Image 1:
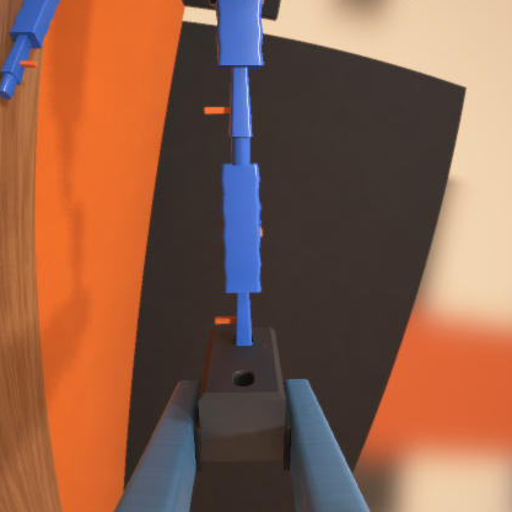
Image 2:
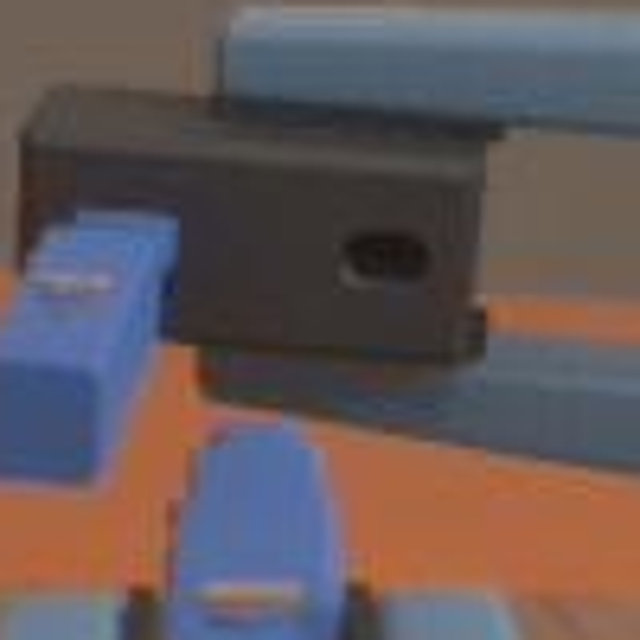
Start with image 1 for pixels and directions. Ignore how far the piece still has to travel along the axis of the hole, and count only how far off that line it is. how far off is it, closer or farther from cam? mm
farther, 6.5 mm
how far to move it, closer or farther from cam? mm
closer, 6.5 mm
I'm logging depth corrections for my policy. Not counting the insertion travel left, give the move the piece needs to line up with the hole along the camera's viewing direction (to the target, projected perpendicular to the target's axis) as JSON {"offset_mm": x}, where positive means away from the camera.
{"offset_mm": -6.5}
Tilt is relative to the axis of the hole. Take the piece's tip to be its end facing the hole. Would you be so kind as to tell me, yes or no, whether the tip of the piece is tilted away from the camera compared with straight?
Yes
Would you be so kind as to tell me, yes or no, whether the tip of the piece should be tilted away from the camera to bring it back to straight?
No
